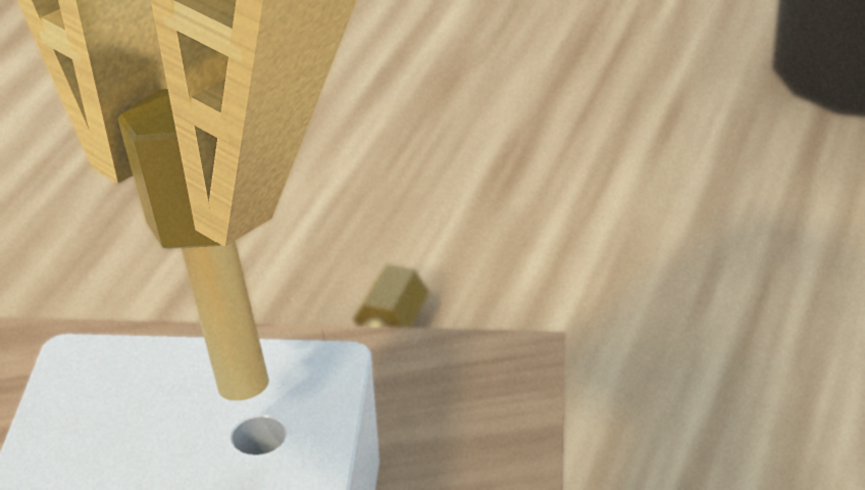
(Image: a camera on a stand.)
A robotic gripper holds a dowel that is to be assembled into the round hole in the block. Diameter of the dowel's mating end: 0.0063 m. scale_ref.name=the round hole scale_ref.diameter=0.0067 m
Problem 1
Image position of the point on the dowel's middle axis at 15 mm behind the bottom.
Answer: (217, 281)
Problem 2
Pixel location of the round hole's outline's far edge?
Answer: (256, 416)
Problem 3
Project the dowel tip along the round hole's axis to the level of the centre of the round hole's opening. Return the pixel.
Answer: (251, 436)
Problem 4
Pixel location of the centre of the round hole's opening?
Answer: (258, 434)
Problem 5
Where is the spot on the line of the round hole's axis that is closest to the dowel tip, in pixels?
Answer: (251, 382)
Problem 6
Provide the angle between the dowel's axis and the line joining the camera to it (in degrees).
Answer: 54.7
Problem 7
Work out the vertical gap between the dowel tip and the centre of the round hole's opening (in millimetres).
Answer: 8.7
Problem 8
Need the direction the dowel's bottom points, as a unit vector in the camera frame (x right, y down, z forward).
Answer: [0.14, 0.84, 0.53]
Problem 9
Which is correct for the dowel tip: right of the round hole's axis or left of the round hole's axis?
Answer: Left
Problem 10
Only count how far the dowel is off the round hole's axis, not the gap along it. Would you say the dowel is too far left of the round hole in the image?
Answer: Yes
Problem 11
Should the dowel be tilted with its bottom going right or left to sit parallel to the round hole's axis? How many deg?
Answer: 4.8° left
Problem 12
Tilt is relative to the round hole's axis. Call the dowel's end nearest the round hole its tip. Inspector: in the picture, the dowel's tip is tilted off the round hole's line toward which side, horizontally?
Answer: Right
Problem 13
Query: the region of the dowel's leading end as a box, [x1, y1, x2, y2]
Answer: [217, 368, 269, 400]
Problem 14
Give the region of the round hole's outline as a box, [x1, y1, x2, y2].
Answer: [231, 415, 285, 453]
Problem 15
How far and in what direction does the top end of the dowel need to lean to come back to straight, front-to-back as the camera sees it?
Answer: 6.7° toward the camera
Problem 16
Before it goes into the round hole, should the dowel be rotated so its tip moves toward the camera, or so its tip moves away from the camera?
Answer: It should be rotated so its tip moves away from the camera.
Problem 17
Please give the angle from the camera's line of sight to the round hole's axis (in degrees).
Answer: 46.1
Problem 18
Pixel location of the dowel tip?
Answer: (243, 384)
